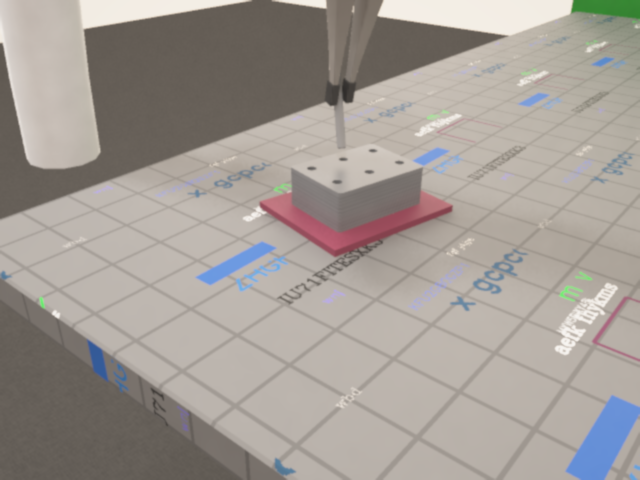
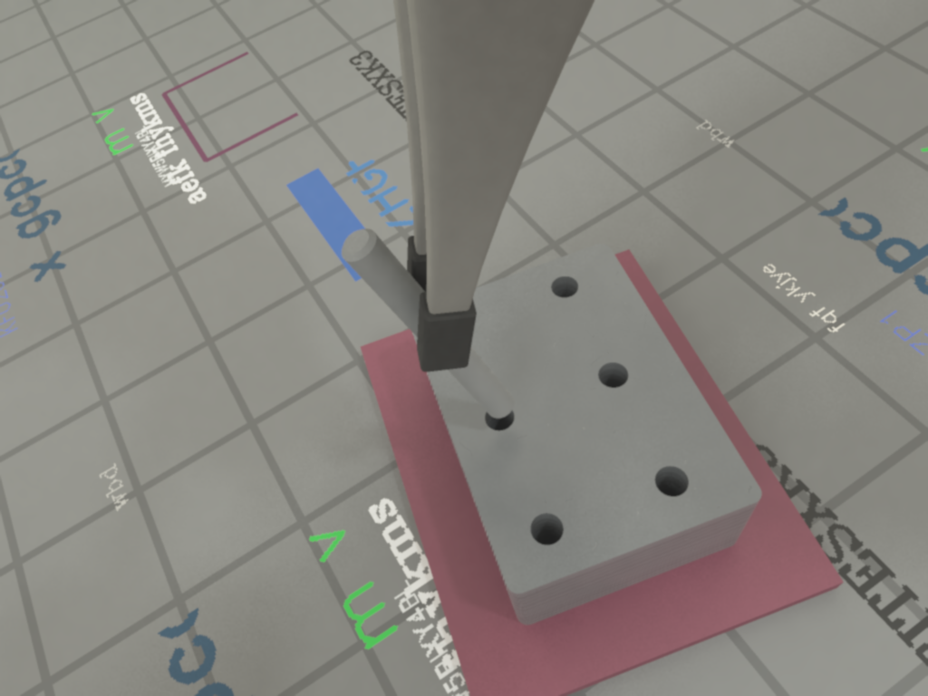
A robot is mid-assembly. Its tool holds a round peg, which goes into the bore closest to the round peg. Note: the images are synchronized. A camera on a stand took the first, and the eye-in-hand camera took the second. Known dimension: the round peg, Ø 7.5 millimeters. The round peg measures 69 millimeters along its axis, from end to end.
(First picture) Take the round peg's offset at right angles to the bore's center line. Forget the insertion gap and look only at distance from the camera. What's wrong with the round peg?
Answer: Too close to the camera.

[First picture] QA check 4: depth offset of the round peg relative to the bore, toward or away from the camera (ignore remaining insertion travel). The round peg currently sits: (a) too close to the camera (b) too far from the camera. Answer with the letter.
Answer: a

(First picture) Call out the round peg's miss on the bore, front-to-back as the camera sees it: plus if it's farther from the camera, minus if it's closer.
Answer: -2 mm

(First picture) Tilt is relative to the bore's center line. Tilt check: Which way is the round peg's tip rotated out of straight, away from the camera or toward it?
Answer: The tip is rotated 17° toward the camera.

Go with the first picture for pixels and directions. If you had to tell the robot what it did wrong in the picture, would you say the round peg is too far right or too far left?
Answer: I'd say it's too far left.

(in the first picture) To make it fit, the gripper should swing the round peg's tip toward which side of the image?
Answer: Left

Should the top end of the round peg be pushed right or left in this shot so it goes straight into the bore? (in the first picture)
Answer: Right.

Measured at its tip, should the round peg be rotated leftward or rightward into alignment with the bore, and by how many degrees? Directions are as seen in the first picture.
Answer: Leftward, 6°
